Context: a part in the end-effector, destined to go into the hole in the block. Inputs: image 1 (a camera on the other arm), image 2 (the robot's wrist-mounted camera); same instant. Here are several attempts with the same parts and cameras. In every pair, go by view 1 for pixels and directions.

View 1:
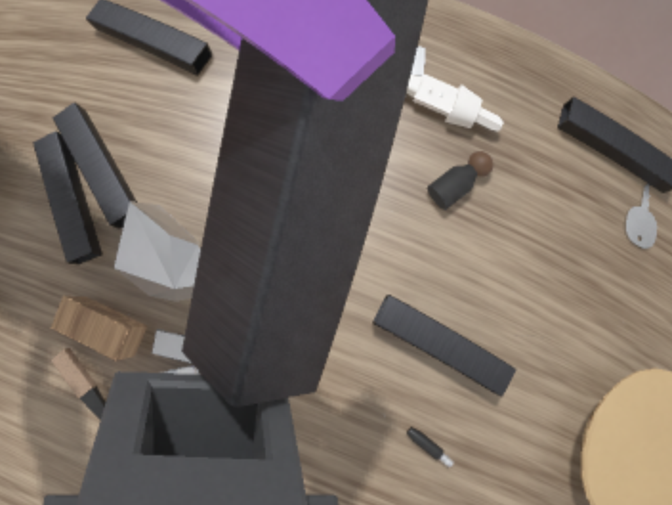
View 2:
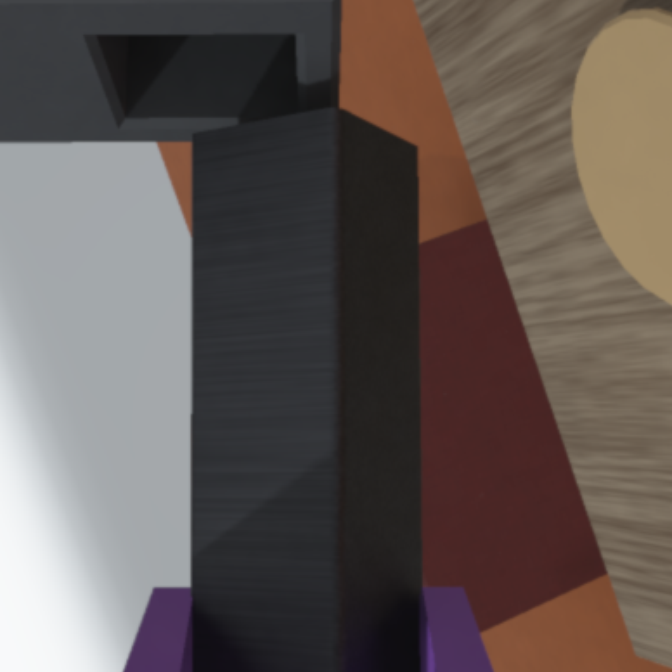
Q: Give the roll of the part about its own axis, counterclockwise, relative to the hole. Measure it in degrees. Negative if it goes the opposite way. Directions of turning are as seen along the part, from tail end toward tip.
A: 31
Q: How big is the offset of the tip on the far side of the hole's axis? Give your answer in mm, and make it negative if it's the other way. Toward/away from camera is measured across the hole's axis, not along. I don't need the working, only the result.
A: 12
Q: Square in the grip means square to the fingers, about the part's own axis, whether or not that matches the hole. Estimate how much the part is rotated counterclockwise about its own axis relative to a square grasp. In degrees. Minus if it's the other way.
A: 32
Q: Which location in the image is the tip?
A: (248, 369)
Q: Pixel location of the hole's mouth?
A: (204, 416)

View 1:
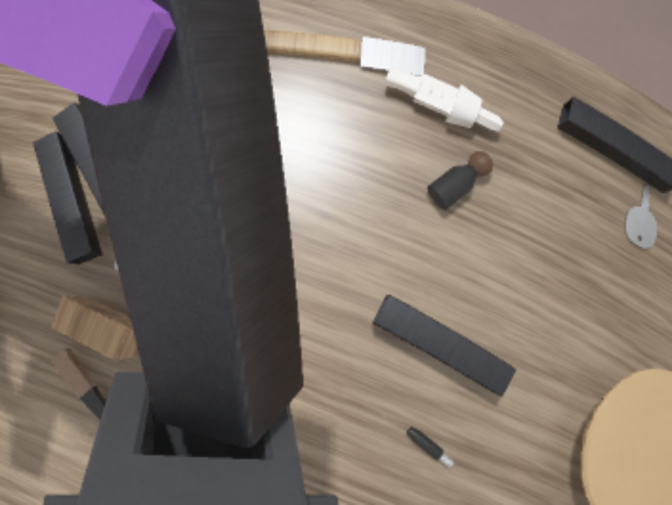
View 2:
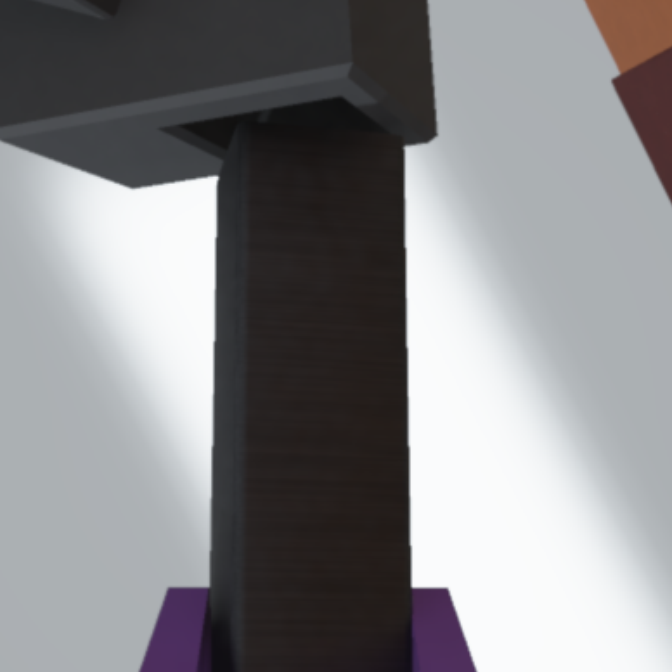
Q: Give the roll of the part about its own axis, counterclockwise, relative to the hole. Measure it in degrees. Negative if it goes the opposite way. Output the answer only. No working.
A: -33
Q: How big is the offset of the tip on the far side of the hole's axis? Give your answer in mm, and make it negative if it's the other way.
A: 1
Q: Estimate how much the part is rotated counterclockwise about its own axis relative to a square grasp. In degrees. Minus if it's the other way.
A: -12
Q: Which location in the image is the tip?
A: (230, 401)
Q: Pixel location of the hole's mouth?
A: (204, 416)
